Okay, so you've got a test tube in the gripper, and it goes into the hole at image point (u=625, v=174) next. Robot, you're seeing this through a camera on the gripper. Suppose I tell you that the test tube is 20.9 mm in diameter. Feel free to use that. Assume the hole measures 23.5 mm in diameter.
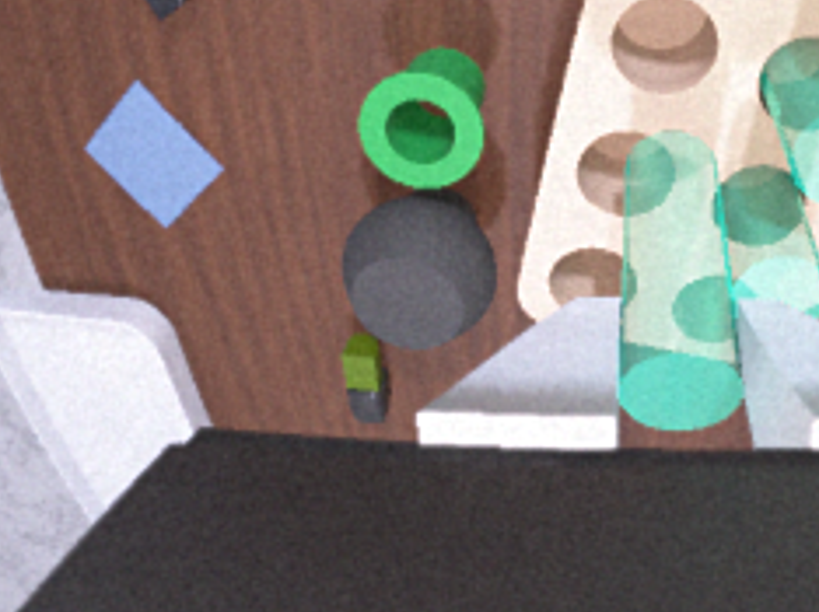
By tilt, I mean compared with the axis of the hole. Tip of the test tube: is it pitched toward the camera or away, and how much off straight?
Toward, 6.3°
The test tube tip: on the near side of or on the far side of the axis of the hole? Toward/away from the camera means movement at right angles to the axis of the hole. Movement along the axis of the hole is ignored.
near side
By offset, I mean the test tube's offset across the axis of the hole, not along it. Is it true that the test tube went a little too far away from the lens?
No
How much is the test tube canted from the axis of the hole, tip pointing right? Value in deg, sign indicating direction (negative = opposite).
0.7
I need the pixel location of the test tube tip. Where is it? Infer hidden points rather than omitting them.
(671, 167)
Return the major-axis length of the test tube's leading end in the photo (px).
83 px
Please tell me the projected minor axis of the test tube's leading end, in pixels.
67 px
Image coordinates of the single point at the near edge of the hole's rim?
(623, 130)
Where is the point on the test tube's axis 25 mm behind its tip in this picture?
(674, 238)
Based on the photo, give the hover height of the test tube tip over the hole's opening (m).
0.0061 m
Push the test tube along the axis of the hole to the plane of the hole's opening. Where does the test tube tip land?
(670, 154)
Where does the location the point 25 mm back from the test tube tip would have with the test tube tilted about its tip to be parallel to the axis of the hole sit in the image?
(676, 227)
